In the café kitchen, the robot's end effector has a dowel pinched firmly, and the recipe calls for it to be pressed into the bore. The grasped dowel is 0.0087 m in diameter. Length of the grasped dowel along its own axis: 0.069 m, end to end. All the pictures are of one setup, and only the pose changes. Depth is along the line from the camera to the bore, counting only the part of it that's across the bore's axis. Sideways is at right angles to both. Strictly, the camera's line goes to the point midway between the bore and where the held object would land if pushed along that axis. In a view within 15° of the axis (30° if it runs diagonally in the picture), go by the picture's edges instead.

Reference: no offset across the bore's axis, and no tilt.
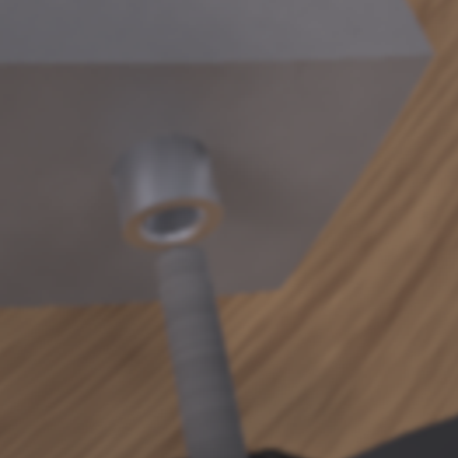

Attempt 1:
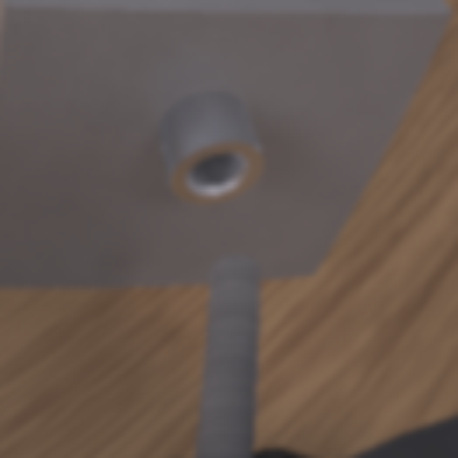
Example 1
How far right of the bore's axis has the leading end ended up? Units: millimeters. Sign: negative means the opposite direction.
-1.1

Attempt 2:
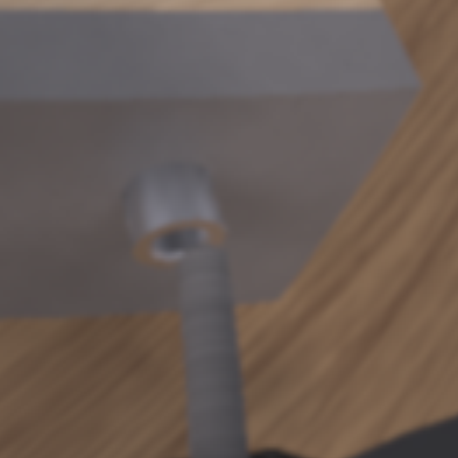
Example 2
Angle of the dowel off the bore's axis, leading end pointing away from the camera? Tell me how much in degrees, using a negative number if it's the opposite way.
2
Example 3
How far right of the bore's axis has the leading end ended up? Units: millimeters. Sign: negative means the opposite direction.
3.5

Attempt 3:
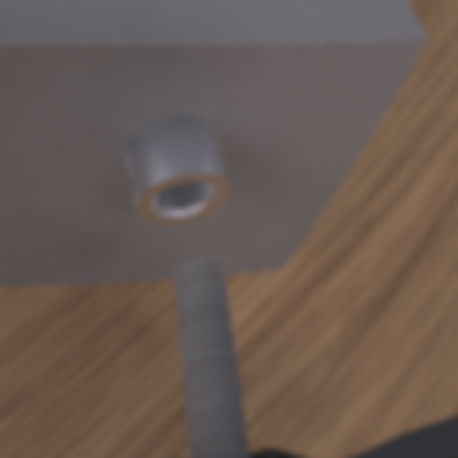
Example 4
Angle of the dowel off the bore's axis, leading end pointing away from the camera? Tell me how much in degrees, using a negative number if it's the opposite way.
9
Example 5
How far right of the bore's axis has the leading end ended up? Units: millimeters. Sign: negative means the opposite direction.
0.0
